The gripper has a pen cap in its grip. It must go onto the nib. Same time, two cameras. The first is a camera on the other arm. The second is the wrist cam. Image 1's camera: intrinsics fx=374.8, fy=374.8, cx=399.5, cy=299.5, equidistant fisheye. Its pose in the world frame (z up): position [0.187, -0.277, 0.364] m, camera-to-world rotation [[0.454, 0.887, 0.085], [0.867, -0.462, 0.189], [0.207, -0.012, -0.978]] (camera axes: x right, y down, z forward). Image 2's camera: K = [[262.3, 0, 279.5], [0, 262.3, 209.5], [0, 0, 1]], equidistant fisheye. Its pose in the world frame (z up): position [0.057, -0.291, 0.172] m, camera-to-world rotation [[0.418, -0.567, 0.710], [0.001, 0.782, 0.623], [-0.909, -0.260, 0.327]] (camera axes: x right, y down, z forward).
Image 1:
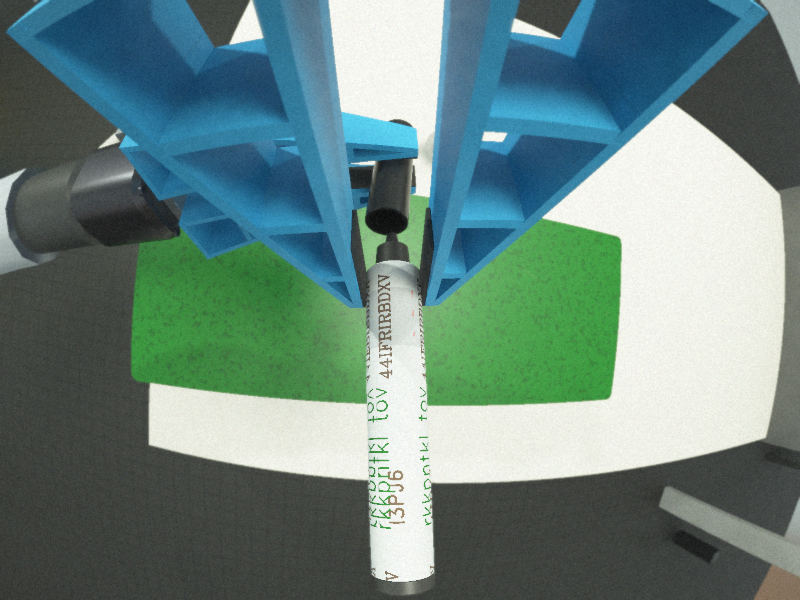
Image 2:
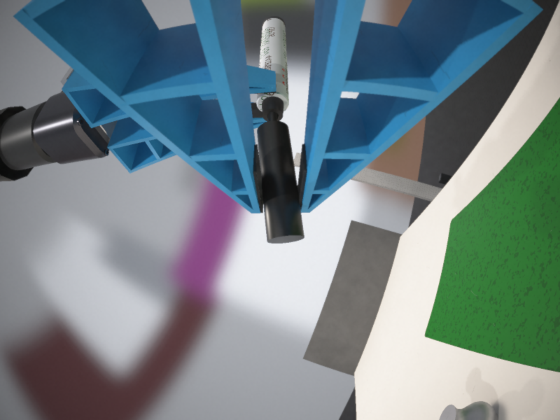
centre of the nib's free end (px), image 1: (392, 235)
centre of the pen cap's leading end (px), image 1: (386, 222)
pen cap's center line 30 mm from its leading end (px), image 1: (393, 169)
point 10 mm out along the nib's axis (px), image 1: (391, 213)
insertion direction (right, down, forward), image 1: [0.03, 0.92, -0.39]
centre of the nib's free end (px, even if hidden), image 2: (272, 123)
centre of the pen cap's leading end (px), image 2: (272, 129)
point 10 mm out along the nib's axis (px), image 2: (272, 138)
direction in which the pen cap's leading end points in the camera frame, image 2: [-0.11, -0.95, 0.30]
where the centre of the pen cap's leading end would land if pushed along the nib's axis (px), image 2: (272, 121)
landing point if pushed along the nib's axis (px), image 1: (386, 235)
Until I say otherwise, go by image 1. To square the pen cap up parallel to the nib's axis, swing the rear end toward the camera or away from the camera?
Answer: toward
